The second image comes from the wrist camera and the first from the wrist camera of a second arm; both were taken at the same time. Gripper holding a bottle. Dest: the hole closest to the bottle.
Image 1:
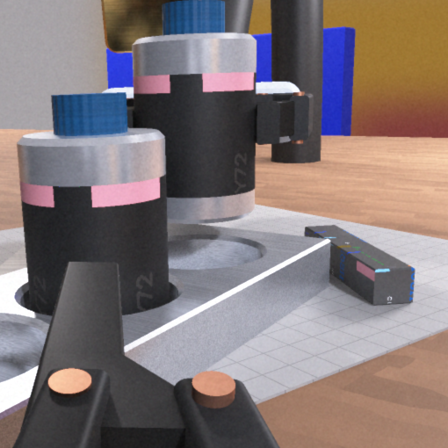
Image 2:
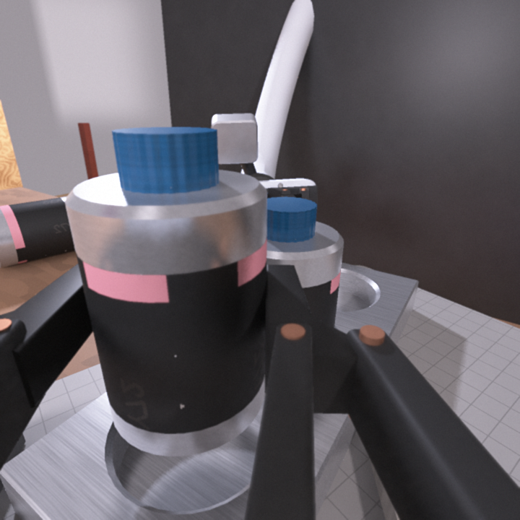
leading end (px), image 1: (195, 212)
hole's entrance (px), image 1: (196, 249)
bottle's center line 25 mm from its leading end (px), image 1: (195, 150)
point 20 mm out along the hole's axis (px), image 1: (195, 201)
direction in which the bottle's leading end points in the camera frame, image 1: [0.03, 0.97, 0.25]
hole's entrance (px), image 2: (195, 425)
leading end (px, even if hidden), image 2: (191, 394)
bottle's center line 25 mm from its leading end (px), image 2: (184, 328)
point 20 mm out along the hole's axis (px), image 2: (190, 379)
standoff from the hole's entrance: 1.51 cm
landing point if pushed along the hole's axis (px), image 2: (194, 428)
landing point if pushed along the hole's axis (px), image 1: (196, 249)

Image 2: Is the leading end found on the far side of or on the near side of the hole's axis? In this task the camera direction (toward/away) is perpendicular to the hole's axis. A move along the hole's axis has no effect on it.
near side

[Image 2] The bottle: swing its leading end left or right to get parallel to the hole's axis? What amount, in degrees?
0.2 deg left

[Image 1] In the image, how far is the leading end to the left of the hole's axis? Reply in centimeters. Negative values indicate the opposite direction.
-0.01
